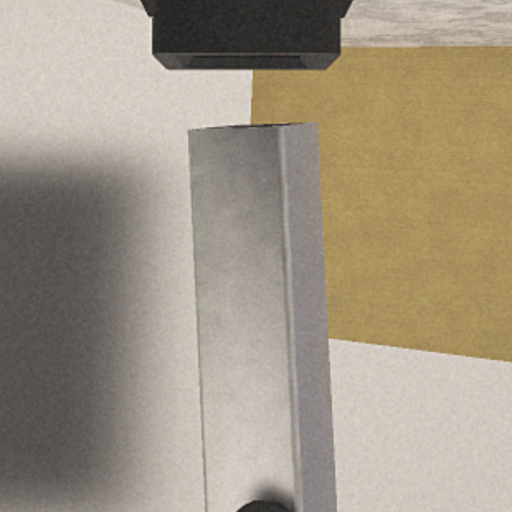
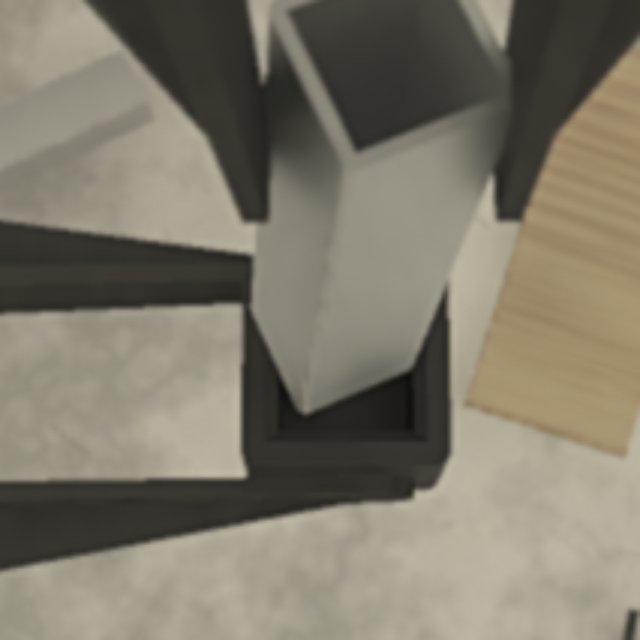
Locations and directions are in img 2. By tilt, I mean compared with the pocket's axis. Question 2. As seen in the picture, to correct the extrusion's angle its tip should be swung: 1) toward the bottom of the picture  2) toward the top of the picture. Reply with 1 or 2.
2

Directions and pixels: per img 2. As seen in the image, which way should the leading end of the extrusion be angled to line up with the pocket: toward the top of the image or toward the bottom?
top

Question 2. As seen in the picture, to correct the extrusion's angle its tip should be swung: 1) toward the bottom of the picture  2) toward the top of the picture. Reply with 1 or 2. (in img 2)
2

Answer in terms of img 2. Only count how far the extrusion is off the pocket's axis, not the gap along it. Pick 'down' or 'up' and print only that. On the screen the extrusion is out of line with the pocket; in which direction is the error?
up

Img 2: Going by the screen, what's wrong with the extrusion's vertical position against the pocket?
It's high

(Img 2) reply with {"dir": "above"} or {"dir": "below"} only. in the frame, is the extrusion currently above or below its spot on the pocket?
{"dir": "above"}

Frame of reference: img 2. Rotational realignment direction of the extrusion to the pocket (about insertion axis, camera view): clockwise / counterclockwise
clockwise

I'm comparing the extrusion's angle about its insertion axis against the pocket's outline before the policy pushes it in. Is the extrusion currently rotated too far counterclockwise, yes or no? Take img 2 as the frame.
Yes.

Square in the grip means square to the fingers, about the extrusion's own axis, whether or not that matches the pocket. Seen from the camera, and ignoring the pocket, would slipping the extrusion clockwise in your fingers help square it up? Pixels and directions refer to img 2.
Yes

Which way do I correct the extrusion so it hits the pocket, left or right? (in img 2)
right

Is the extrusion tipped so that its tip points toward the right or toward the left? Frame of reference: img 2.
Its tip points toward the left.

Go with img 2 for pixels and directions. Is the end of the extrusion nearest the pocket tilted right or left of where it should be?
left
